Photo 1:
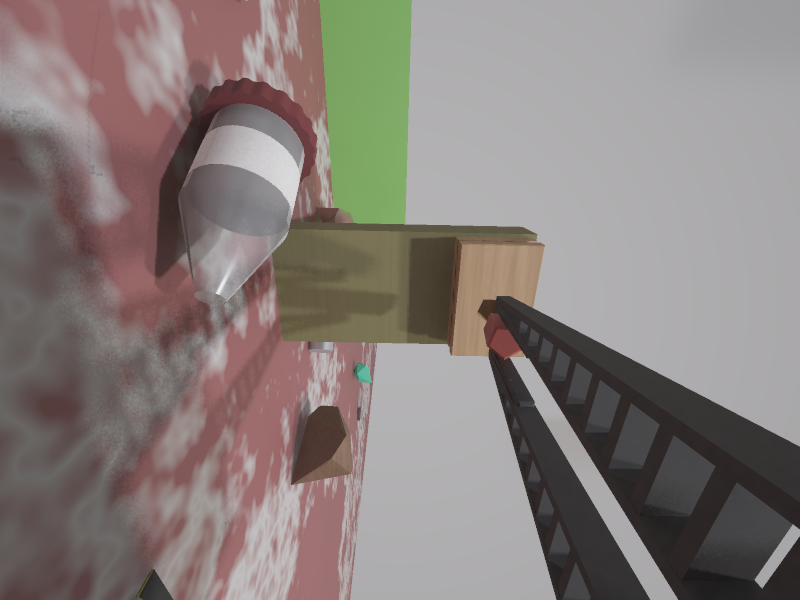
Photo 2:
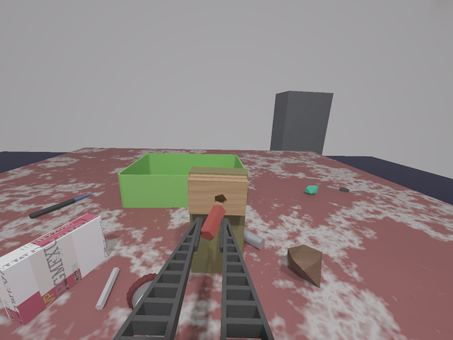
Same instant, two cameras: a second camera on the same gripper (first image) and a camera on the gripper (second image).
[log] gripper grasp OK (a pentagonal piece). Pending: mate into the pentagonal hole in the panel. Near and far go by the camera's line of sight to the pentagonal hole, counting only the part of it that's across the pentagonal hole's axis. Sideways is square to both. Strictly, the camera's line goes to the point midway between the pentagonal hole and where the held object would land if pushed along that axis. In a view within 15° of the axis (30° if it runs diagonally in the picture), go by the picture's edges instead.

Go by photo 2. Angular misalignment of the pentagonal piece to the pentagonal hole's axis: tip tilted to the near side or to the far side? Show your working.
Tip at (219, 209)
20 mm back along its center line: (210, 228)
If it were straight, that would be at (218, 224)
The difference has a component of 5.7 px to the far side
At about 1.3 px/mm, that's 5.7 / 1.3 = 4.4 mm
Its back end leans asin(4.4 / 20) = 13° that way, so its tip points to the near side
Answer: near side
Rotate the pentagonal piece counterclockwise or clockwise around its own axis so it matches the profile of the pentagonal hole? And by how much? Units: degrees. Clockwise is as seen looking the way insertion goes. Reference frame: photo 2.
0°
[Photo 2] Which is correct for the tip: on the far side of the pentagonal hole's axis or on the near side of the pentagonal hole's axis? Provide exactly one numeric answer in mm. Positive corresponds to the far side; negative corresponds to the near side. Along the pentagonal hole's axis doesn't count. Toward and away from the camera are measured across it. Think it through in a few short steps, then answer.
Photo 2: tip at (219, 209), pentagonal hole at (220, 200)
Photo 1: tip at (498, 325), pentagonal hole at (490, 310)
Let g be the gap along the axis, d the offset away from photo 2's camera, and s the offset to the right in photo 2
s ≈ -0.3 mm
In photo 2 it looks 7.0 mm out along the axis: 0.44 g + 0.9 d = 7.0
In photo 1 it looks 6.1 mm out along the axis: 0.47 g - 0.53 d + 0.7 s = 6.1
Solving: g = 14.3 mm, d = 0.8 mm
Answer: 0.8
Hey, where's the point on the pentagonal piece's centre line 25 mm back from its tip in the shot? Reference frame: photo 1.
(505, 341)
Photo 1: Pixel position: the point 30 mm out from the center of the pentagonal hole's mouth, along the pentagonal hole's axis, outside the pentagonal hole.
(513, 348)
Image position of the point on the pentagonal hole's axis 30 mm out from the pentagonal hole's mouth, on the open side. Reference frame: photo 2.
(218, 219)
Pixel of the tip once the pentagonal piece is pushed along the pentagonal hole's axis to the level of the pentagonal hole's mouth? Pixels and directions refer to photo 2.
(219, 200)
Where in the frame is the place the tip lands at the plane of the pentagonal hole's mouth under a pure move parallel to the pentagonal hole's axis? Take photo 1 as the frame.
(488, 309)
